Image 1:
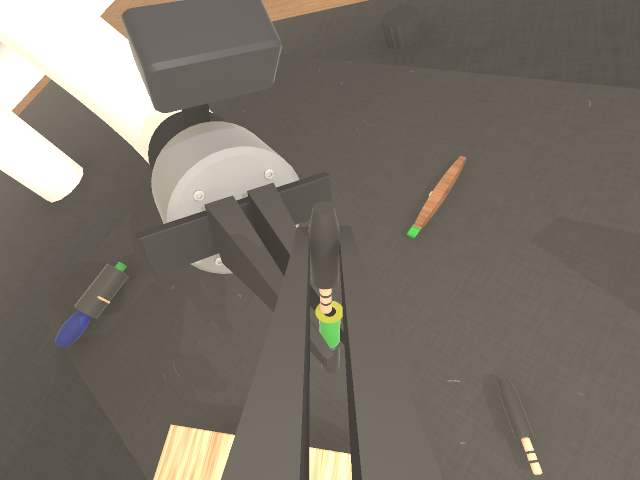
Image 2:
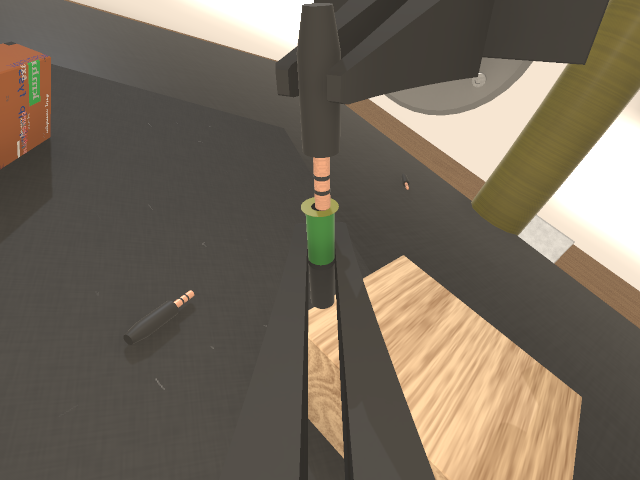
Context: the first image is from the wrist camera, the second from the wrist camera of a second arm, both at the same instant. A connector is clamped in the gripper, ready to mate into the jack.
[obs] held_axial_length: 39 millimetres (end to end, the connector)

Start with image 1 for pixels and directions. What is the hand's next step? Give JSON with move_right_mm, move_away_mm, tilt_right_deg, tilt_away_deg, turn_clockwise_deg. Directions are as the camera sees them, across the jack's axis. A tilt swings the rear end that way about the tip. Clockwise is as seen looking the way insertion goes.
{"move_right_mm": 1.0, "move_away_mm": -0.5, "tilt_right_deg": 0, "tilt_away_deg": 0, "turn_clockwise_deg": 0}
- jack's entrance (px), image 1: (329, 311)
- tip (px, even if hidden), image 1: (326, 310)
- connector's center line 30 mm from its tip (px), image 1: (324, 236)
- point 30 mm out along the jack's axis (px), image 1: (328, 238)
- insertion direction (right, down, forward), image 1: [0.03, 0.74, 0.67]
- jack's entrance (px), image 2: (319, 206)
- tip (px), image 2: (322, 208)
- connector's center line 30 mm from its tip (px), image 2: (319, 65)
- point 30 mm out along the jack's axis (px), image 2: (315, 65)
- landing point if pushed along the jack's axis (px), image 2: (322, 208)
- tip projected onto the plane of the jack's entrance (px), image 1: (326, 310)
